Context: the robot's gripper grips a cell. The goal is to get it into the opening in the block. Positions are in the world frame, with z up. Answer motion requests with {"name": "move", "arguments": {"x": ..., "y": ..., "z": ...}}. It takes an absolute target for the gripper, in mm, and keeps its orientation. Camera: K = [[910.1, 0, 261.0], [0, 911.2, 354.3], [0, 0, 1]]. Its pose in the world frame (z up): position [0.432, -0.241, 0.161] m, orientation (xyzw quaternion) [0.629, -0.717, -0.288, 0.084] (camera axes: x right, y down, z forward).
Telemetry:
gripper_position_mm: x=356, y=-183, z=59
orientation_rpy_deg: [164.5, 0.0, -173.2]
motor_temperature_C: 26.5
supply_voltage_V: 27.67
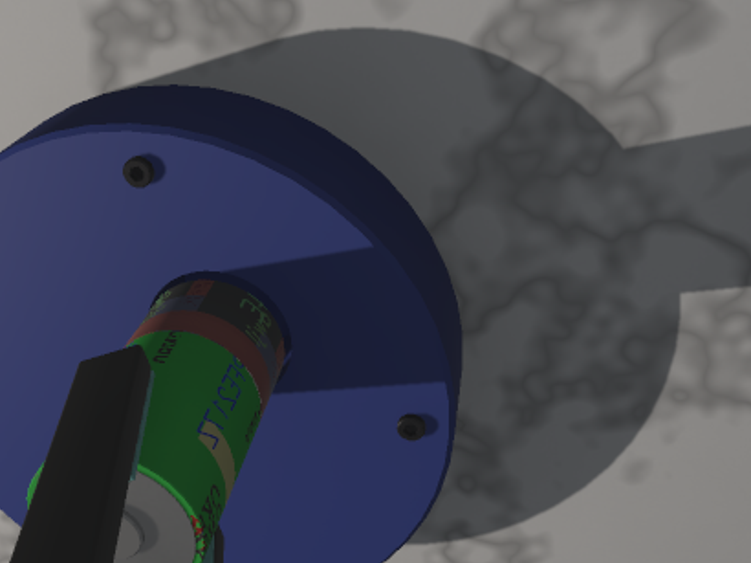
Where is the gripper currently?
x=356, y=-183, z=59

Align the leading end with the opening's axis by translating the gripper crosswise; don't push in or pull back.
{"name": "move", "arguments": {"x": 356, "y": -183, "z": 59}}
